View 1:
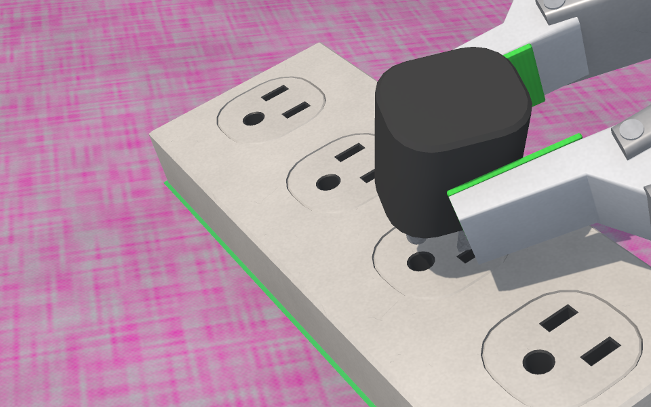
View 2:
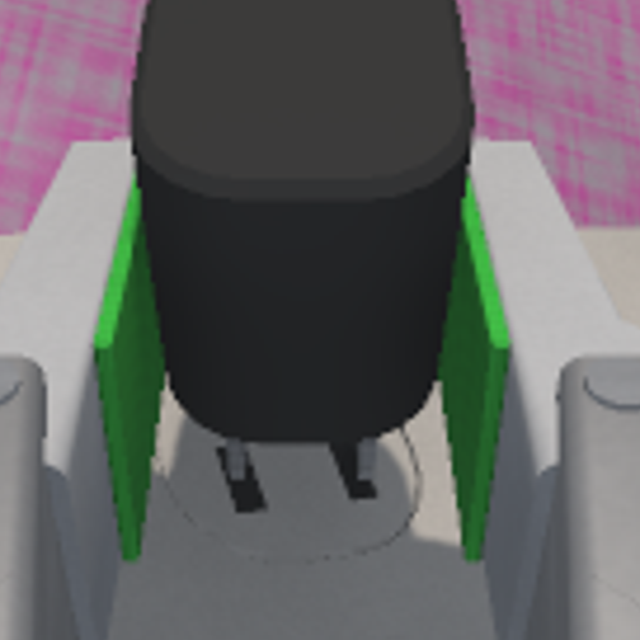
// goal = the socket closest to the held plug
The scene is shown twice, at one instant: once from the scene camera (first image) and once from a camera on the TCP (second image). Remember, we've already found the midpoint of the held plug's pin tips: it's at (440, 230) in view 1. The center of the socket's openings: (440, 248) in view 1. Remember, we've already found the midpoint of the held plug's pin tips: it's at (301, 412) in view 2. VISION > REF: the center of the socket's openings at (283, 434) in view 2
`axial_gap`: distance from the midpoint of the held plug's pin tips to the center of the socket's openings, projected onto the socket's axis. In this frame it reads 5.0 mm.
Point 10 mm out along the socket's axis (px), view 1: (434, 217)
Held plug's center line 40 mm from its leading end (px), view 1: (450, 121)
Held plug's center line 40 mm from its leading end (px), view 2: (301, 127)
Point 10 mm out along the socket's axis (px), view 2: (310, 374)
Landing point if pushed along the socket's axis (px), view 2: (288, 441)
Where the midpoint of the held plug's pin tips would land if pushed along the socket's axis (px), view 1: (443, 246)
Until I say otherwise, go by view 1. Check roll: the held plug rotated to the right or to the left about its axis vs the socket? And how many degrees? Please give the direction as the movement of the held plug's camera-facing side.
Left, 18°
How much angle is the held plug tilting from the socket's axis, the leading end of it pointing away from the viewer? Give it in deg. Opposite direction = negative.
15
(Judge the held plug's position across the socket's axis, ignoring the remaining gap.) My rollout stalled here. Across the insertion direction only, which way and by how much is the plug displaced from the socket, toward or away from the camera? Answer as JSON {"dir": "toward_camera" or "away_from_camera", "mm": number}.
{"dir": "away_from_camera", "mm": 0.7}
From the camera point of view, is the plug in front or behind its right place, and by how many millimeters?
Behind, 0.7 mm
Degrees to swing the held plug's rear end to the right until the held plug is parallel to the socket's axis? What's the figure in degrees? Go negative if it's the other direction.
-9
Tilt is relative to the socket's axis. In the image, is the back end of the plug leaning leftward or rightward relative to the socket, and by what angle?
Rightward, 9°
